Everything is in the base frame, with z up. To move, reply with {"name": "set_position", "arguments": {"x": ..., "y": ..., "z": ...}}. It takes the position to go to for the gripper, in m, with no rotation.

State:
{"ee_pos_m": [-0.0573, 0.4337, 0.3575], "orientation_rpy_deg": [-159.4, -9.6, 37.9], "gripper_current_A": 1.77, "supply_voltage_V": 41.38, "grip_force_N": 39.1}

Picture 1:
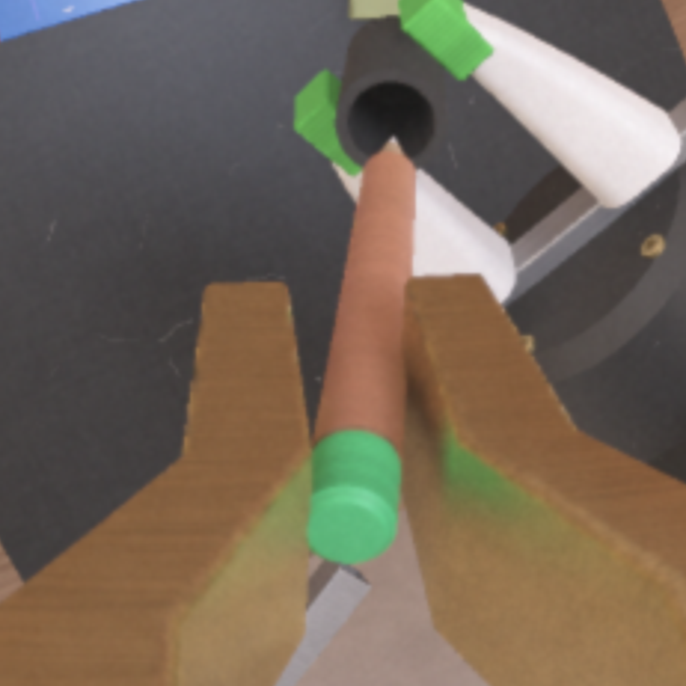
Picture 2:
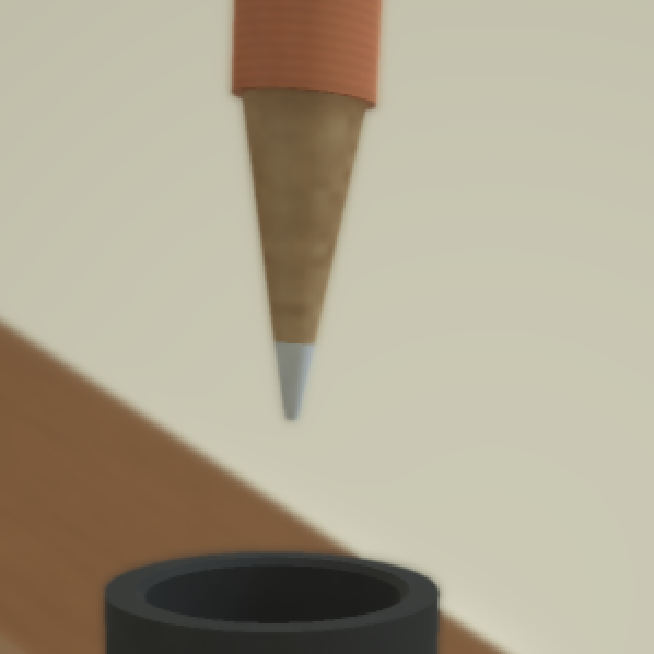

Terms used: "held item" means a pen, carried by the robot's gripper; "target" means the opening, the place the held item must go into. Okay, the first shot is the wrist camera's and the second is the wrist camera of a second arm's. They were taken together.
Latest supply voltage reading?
41.38 V
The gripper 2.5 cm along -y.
{"name": "set_position", "arguments": {"x": -0.0573, "y": 0.4087, "z": 0.3575}}
